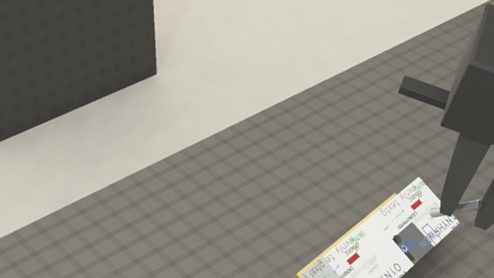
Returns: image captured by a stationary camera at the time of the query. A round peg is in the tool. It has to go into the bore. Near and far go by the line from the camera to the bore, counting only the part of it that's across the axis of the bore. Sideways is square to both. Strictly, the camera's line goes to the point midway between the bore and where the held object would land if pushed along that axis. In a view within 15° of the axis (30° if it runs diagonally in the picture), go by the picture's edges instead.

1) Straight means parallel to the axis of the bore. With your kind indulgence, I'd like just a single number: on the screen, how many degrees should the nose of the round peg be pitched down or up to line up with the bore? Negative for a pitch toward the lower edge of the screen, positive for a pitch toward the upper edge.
-22°

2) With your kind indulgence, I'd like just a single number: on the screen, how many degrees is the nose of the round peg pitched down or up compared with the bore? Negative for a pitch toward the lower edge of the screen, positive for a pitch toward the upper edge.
+22°

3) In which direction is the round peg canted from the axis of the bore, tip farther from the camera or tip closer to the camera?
Closer

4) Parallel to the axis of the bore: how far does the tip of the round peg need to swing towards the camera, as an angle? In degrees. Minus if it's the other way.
-10
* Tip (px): (431, 213)
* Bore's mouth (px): (397, 239)
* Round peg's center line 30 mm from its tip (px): (476, 204)
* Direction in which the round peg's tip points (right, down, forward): [-0.65, 0.26, 0.72]
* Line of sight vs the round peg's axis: 57°
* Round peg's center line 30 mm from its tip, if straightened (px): (460, 190)
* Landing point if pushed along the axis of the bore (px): (397, 239)
